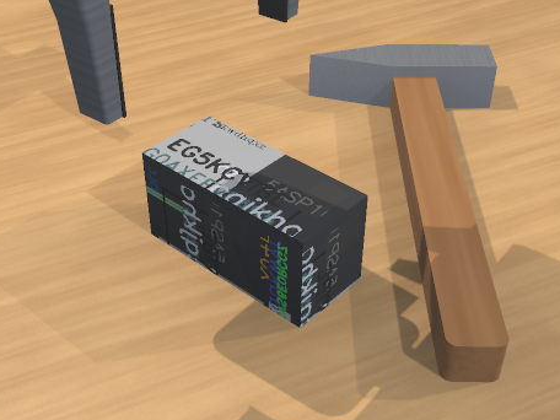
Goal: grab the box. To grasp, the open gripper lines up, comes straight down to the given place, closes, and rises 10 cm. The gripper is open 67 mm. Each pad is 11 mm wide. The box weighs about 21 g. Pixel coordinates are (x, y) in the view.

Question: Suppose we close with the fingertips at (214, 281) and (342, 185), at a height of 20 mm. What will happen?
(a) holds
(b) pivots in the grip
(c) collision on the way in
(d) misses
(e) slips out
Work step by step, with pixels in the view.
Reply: Way in: clear.
The fingers overlap it by 16 mm from their tips.
Width at the pads: 31 mm
Once gripped, the pads press on it head-on.
Weight: about 21 g
Center of mass: (251, 216), 14 mm horizontally from the middle of where it's gripped
The pads can hold that.
Answer: a
